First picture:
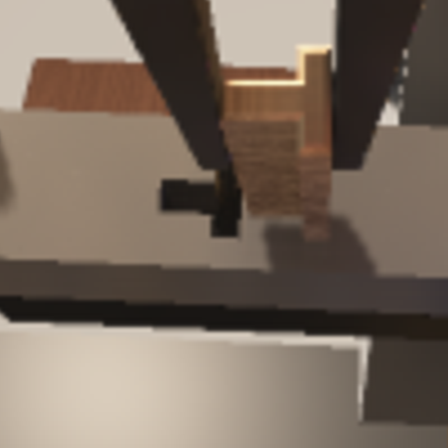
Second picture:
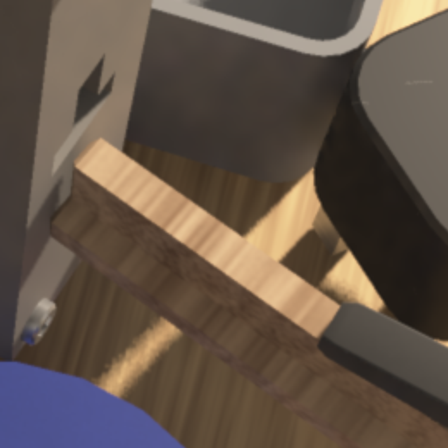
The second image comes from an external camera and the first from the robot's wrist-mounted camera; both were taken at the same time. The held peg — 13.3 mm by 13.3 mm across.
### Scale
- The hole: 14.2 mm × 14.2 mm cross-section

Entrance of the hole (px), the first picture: (200, 197)
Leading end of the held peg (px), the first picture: (289, 202)
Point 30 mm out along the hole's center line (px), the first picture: (180, 128)
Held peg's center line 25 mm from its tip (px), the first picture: (284, 166)
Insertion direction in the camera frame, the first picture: [0.00, 0.27, 0.96]
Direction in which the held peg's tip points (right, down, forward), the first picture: [0.00, 0.16, 0.99]
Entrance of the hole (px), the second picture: (86, 103)
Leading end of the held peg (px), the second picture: (79, 173)
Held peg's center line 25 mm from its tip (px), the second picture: (239, 286)
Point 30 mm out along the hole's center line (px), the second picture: (308, 225)
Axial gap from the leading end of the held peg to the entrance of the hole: 0.8 mm
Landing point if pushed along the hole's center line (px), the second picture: (74, 170)
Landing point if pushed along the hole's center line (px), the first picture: (289, 204)
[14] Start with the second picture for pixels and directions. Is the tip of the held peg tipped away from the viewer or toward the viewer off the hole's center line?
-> Away
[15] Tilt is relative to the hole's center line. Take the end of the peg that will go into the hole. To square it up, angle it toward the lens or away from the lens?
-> Toward the lens
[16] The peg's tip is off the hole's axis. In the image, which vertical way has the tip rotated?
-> Up
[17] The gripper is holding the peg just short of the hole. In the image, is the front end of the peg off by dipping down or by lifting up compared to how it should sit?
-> up
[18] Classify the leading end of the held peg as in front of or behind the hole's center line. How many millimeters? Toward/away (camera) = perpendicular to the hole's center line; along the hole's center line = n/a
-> Behind, 13.1 mm
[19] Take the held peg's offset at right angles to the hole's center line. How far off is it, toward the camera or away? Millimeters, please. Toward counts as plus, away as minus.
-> -13.1 mm
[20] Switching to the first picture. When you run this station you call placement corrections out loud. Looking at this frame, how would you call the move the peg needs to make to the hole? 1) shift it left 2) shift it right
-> 1
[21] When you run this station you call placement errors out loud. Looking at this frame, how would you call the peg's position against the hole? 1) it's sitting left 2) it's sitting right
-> 2
